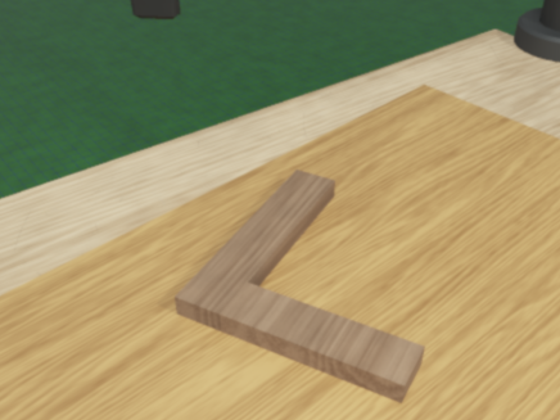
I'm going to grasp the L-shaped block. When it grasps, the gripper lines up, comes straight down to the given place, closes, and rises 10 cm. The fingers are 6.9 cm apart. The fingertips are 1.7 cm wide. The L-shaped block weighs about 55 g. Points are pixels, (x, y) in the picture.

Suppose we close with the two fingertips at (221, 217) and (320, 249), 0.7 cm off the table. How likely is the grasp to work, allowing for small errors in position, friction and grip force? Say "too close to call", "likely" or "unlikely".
likely
